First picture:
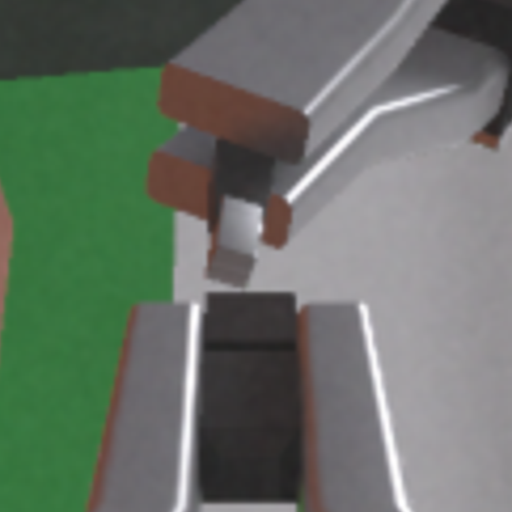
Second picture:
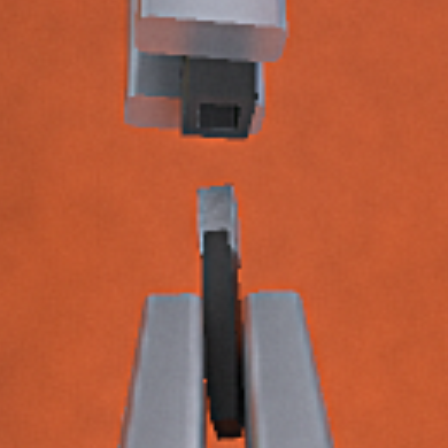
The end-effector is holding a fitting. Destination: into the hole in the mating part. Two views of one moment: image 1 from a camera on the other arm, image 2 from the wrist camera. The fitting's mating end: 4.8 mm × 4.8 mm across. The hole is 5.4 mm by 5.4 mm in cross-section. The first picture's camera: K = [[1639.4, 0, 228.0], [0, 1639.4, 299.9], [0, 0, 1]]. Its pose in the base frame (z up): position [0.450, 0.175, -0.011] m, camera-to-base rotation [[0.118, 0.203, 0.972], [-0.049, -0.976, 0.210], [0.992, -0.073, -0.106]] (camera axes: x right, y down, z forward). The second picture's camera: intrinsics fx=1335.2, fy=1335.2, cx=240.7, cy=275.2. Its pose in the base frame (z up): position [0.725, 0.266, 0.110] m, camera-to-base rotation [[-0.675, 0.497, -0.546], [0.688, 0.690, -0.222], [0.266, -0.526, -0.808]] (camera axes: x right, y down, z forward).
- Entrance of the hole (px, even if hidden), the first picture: [249, 328]
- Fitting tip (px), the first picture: [231, 268]
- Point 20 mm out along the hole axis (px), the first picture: [250, 227]
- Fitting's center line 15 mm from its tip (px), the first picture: [238, 197]
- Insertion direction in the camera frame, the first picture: [-0.01, 0.57, -0.82]
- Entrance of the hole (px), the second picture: [218, 117]
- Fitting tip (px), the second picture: [217, 196]
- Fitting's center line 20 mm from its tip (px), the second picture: [222, 324]
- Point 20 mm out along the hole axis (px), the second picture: [221, 241]
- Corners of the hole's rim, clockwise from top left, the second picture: [201, 103], [241, 107], [235, 131], [196, 128]
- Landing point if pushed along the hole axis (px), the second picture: [216, 126]
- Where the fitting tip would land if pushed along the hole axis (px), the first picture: [230, 328]
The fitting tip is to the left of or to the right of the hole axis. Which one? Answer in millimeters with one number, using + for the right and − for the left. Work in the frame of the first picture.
-2.1
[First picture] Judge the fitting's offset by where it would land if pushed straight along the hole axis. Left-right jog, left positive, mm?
-2.1 mm
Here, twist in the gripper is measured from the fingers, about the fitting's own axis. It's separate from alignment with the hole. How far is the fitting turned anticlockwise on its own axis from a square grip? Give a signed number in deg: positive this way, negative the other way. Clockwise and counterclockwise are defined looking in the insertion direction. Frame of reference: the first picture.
9
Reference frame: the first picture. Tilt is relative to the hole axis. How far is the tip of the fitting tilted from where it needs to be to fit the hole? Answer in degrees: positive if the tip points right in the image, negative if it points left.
-3°
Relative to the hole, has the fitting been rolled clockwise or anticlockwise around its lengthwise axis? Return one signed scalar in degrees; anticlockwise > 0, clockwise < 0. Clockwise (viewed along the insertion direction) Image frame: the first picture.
18
